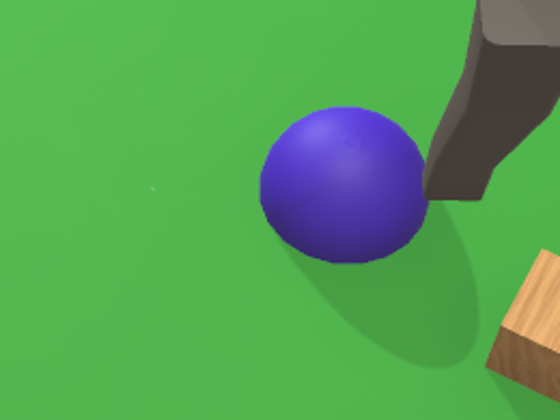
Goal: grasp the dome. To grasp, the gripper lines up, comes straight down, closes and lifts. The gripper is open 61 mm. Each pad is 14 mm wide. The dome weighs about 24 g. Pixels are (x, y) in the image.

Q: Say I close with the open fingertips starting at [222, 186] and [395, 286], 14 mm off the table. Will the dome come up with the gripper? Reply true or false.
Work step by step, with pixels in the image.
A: Way in: clear.
The fingers overlap it by 2 mm from their tips.
They only catch its edge, so the first finger pushes it aside.
Answer: false
